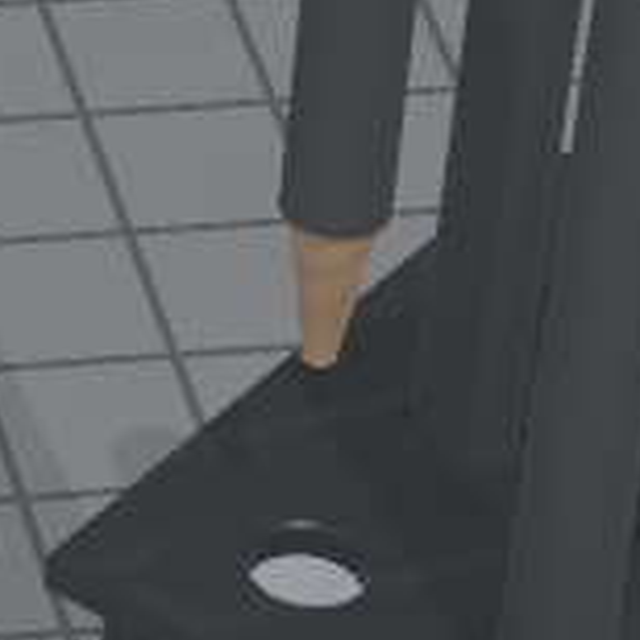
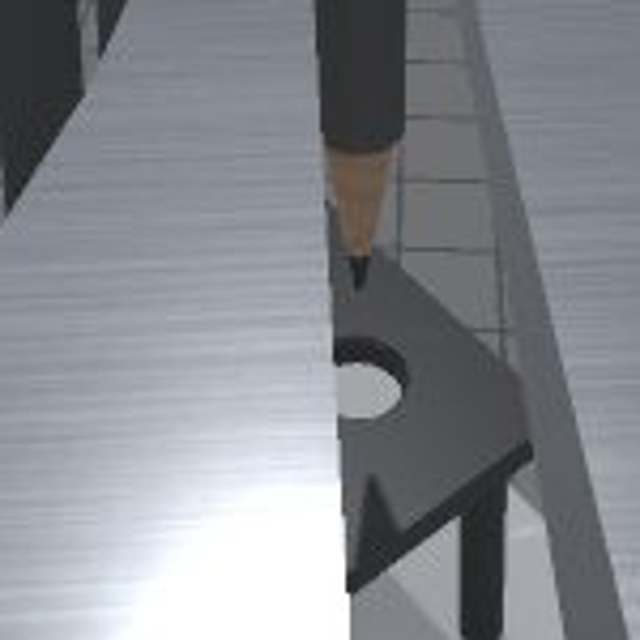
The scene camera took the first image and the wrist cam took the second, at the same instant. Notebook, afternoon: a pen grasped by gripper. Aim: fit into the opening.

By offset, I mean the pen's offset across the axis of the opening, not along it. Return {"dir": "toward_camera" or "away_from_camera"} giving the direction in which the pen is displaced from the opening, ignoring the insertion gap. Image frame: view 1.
{"dir": "away_from_camera"}
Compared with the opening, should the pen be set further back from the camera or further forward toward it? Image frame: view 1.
Further forward
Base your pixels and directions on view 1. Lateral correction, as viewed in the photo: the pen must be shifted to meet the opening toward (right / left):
Right
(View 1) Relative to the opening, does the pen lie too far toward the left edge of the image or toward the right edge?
It lies too far toward the left edge.
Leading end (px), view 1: (313, 406)
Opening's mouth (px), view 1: (308, 563)
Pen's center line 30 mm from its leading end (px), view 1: (346, 108)
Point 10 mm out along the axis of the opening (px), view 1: (320, 469)
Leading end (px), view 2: (359, 286)
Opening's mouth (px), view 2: (357, 376)
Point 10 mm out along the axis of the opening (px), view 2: (357, 300)
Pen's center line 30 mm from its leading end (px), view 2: (358, 40)
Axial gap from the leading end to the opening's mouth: 14.5 mm
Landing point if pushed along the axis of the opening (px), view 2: (360, 397)
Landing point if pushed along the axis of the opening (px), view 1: (295, 541)
